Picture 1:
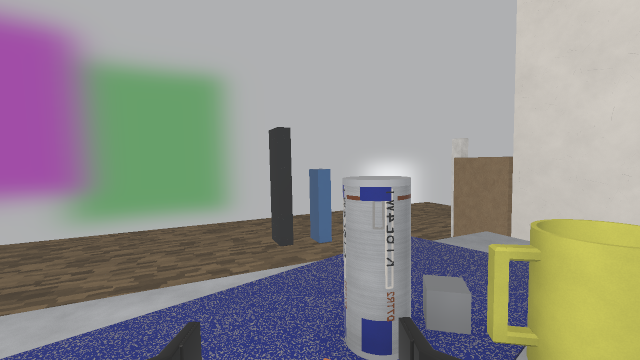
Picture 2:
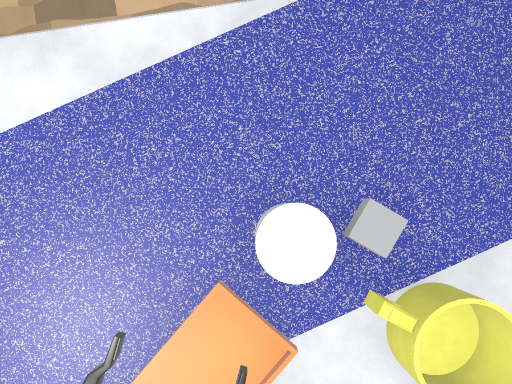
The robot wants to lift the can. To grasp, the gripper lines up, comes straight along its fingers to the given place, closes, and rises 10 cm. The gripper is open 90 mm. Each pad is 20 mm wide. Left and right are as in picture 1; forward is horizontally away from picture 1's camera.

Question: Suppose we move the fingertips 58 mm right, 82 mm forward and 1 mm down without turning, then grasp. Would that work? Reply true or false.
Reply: false

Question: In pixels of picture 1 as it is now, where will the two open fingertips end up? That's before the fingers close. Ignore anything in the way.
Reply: (324, 272) and (446, 270)

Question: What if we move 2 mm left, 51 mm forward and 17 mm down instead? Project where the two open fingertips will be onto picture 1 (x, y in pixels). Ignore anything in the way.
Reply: (232, 317) and (374, 314)

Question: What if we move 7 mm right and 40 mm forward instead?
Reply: (241, 299) and (392, 296)

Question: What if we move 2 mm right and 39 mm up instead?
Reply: (202, 258) and (403, 253)

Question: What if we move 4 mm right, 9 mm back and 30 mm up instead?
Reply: (198, 286) and (413, 281)

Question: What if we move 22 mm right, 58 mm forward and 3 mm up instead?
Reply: (270, 281) and (408, 278)

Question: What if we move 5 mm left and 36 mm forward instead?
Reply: (216, 303) and (372, 300)

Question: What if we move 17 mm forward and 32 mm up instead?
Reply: (211, 260) and (389, 256)
